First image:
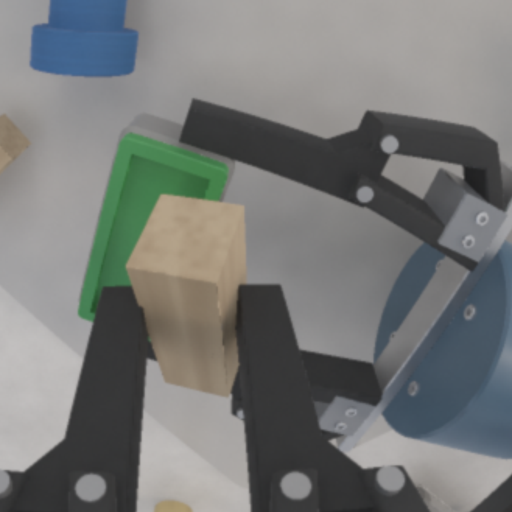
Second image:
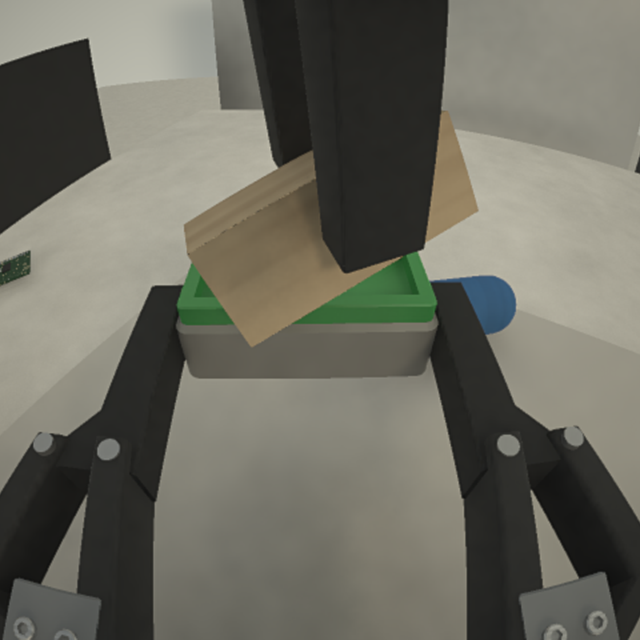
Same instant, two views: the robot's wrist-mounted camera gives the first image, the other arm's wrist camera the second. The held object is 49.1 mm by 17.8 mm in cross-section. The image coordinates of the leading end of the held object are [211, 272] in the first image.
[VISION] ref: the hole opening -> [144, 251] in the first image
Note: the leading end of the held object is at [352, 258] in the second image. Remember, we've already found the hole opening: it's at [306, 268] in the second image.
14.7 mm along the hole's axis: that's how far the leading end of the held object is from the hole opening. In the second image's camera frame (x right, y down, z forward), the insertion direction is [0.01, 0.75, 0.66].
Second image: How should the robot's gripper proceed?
Swing the held object's tail end 25 degrees right and 3 degrees towards the camera, pivoting on its leading end. Turn it 20 degrees clockwise, as seen from its tail end. Move the held object 10 mm left and 17 mm away from the camera. Then guide it straight in.
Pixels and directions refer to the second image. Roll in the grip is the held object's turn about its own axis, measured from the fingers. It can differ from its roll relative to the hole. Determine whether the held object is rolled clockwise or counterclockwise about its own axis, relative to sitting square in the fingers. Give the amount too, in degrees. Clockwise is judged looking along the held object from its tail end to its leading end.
Counterclockwise, 6 degrees
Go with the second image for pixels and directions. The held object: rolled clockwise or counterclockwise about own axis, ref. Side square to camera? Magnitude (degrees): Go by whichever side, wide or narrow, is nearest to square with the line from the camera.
Counterclockwise, 12 degrees
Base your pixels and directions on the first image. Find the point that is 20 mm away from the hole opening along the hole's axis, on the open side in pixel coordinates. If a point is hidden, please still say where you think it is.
[128, 290]
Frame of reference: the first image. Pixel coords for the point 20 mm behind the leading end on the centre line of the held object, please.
[186, 341]
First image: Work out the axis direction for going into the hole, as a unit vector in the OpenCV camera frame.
[0.14, -0.57, 0.81]
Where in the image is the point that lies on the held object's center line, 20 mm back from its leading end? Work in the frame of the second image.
[308, 167]
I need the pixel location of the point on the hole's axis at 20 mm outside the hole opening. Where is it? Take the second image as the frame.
[305, 194]
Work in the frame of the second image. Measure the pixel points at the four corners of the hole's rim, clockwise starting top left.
[209, 248], [403, 246], [419, 294], [193, 297]
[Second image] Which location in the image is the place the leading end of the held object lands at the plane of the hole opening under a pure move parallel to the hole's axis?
[348, 315]
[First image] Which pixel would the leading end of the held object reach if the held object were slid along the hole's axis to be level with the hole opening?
[215, 245]
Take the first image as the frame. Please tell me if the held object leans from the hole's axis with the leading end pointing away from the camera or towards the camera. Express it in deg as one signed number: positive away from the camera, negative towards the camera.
-24
